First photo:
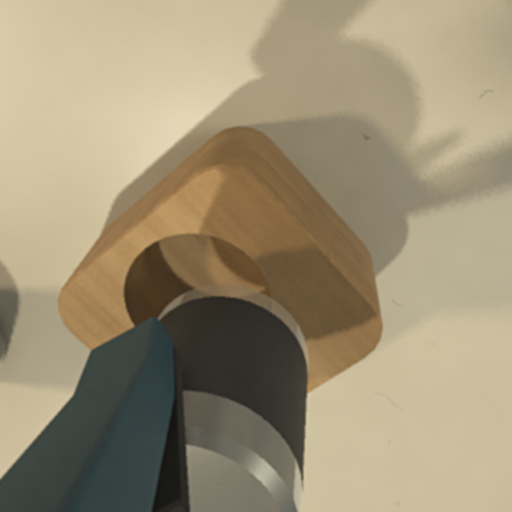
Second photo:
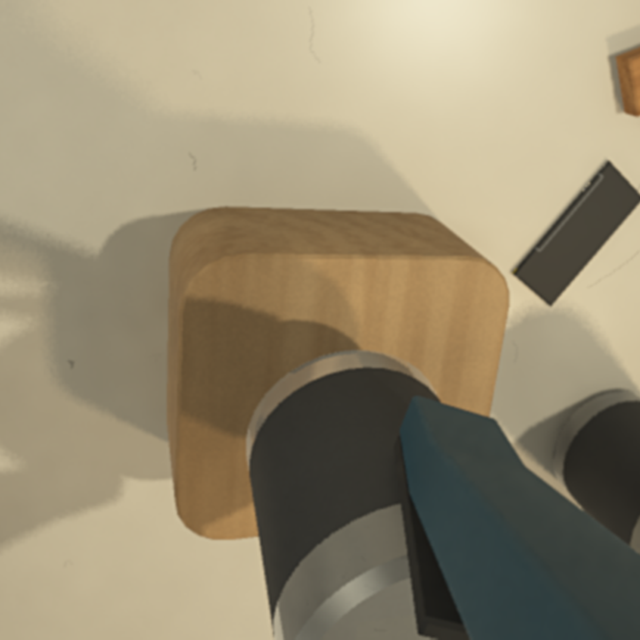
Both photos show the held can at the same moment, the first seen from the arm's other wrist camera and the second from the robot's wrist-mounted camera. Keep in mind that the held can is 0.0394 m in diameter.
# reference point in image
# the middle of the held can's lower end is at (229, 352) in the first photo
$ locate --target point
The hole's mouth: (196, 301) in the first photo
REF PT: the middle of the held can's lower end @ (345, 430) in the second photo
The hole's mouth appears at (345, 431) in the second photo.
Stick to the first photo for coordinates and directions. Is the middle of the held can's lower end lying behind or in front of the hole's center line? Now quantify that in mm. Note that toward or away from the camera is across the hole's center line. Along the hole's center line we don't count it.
2 mm behind
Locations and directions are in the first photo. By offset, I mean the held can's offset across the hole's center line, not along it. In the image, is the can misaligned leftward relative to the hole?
No
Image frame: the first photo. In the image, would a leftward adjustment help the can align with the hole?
Yes
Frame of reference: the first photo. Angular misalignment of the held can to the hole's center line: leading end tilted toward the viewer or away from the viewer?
away
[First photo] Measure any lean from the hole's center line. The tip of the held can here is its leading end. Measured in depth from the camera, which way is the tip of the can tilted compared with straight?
Away from the camera
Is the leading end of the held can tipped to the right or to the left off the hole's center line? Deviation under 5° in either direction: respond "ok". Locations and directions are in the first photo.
ok
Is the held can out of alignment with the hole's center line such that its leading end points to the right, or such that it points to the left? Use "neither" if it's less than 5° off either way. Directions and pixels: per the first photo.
neither
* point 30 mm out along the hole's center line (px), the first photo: (173, 369)
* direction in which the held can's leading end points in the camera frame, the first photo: [0.13, -0.33, 0.93]
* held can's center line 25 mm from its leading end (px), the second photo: (373, 513)
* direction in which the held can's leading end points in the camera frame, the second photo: [-0.30, -0.42, 0.85]
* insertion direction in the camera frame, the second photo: [-0.35, -0.36, 0.86]
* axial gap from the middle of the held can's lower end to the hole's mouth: 16 mm
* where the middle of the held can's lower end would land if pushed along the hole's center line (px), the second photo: (326, 391)
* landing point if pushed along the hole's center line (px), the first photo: (236, 317)
